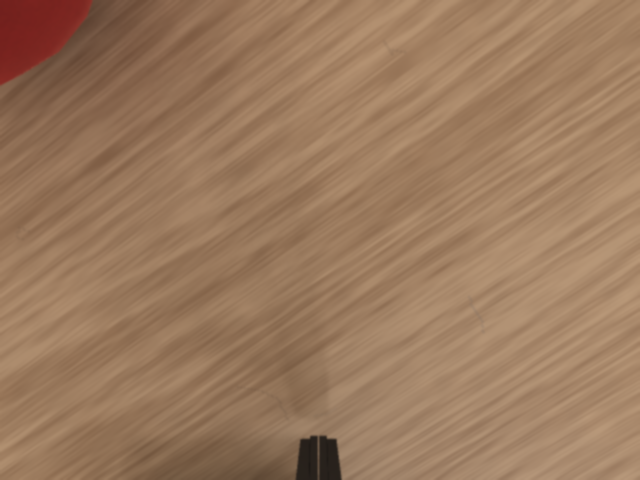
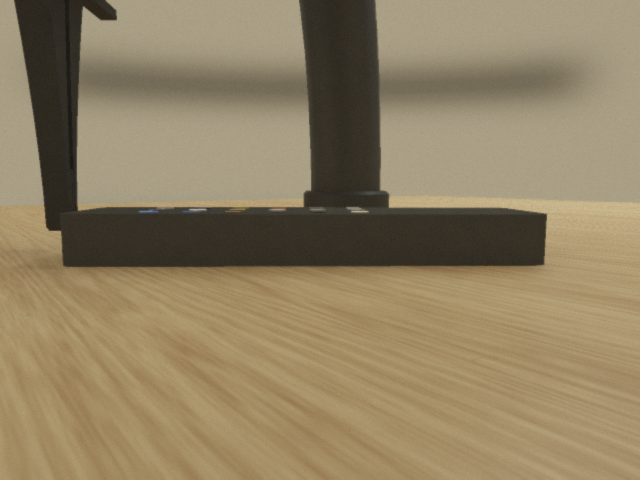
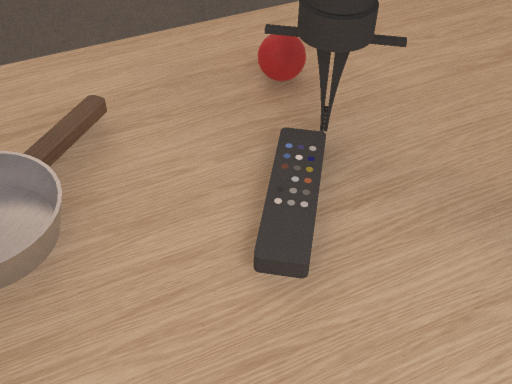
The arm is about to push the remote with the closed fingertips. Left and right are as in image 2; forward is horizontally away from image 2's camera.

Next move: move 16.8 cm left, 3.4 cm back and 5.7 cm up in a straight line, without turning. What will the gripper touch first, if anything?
Nothing
